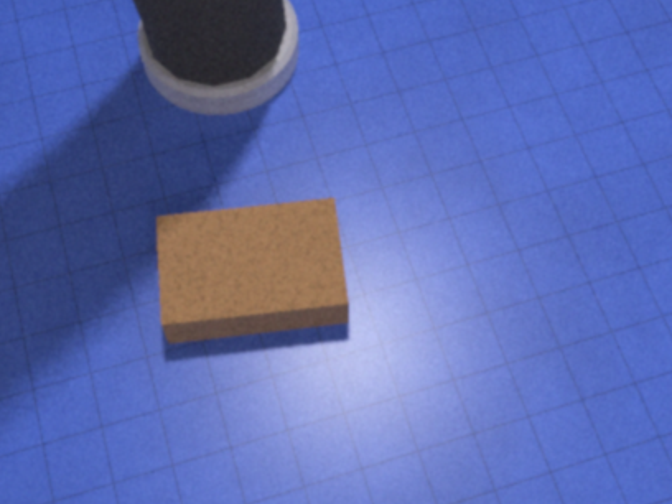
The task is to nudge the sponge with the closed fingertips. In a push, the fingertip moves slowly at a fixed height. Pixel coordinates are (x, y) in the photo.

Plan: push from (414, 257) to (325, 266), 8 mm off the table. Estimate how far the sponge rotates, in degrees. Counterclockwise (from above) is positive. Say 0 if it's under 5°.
0
